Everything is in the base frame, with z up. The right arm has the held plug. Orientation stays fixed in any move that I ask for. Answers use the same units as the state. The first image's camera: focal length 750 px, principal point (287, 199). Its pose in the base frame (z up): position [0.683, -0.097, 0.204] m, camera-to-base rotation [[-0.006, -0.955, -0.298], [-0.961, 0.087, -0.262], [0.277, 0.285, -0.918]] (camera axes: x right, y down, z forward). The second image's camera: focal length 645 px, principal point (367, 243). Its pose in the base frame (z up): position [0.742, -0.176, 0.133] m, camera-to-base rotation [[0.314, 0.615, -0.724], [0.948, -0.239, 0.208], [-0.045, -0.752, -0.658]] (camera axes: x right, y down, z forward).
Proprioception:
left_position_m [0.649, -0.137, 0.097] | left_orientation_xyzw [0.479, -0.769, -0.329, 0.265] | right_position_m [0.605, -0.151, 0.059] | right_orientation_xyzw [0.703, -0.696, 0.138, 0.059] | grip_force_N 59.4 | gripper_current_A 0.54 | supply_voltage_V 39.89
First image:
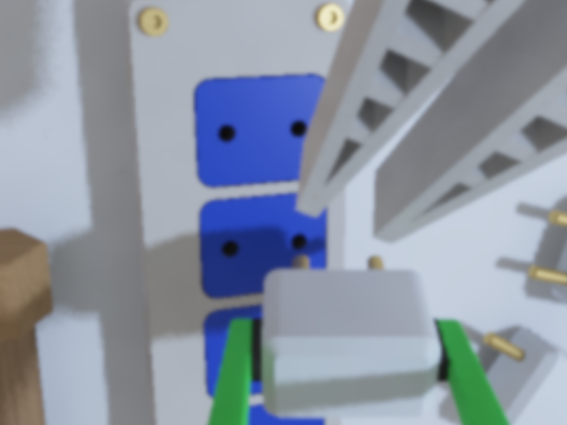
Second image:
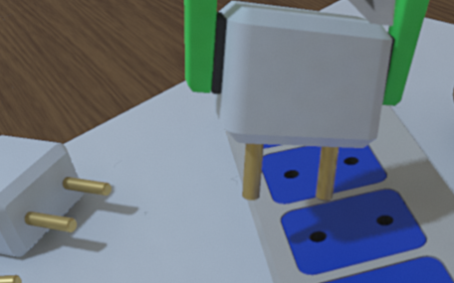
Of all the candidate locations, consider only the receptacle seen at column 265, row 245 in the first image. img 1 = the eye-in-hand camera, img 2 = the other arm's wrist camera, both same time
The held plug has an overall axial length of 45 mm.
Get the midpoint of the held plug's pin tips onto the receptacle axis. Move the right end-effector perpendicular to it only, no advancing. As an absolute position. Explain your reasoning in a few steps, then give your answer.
Now at [0.605, -0.151, 0.059]
Move by [0.001, 0.016, 0.000]
x: 0.605 + 0.001 = 0.606
y: -0.151 + 0.016 = -0.135
z: 0.059 + 0.000 = 0.059
Final answer: [0.606, -0.135, 0.059]

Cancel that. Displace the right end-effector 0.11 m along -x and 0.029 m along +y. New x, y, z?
[0.495, -0.122, 0.059]
